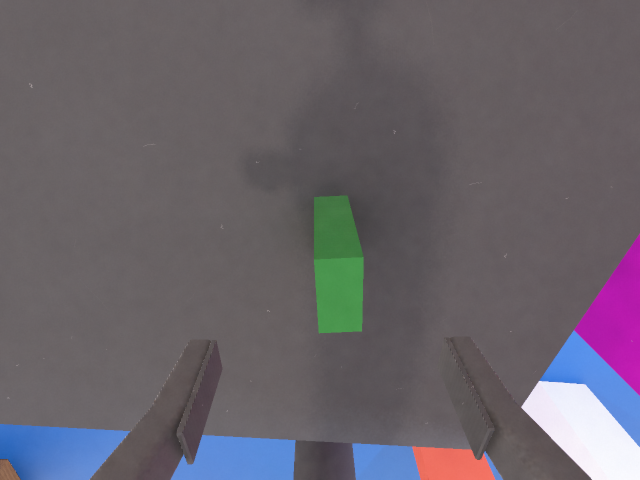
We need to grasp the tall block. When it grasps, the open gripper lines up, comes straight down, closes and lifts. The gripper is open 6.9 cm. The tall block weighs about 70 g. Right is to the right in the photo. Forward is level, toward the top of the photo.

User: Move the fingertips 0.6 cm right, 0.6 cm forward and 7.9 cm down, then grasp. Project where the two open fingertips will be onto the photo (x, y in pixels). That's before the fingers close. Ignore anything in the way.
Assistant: (269, 226) and (401, 226)

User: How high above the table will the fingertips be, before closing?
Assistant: 4.9 cm

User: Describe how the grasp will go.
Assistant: It's held firmly, and lifts cleanly.
